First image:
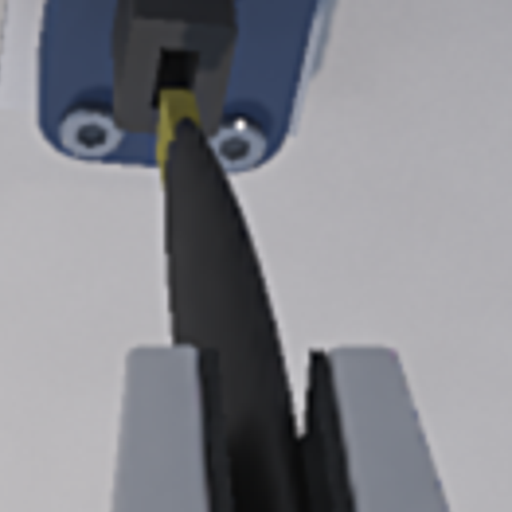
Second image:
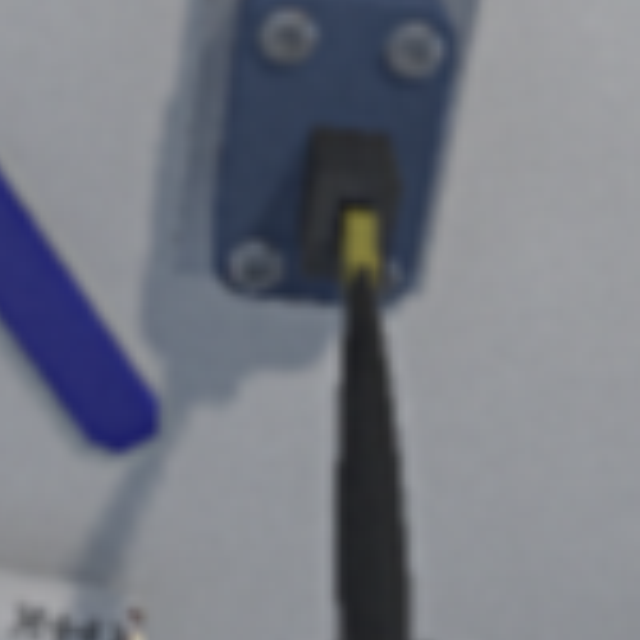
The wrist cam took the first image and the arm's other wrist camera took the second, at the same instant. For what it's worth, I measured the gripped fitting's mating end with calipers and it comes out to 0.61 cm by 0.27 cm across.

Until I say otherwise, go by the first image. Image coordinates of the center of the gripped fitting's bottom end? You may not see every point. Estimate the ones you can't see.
(174, 121)
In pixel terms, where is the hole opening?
(175, 79)
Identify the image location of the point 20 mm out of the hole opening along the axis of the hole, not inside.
(185, 237)
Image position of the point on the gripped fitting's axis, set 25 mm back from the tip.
(201, 248)
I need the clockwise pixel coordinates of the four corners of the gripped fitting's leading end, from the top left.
(162, 87), (192, 90), (186, 154), (155, 152)
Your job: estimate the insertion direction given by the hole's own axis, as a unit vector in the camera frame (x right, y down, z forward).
[-0.01, -0.50, 0.86]
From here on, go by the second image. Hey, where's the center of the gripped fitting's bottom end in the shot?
(357, 232)
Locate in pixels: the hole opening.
(351, 229)
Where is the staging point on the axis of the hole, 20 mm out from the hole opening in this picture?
(367, 320)
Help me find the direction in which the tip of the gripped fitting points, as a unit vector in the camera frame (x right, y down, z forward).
[0.02, -0.68, 0.73]
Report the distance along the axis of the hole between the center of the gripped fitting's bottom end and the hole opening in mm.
3.8 mm
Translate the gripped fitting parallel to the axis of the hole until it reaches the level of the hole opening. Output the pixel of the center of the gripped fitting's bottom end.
(354, 216)
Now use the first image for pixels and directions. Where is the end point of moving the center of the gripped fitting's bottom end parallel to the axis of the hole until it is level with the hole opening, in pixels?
(172, 93)
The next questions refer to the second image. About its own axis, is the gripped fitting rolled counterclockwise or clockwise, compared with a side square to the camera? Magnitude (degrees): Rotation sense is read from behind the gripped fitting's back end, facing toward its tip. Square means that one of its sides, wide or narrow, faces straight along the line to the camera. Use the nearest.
Unclear from this view: somewhere between 24° clockwise and 7° counterclockwise. I'd look again from closer, or from another side.
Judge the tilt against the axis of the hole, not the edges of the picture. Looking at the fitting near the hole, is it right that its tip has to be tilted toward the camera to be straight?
No
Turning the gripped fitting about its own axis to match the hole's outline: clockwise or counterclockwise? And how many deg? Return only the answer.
clockwise, 2°
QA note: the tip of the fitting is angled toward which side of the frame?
Right
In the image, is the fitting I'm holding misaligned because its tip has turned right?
Yes
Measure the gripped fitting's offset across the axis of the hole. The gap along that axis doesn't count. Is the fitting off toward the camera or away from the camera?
toward the camera
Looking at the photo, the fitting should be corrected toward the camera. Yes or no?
No
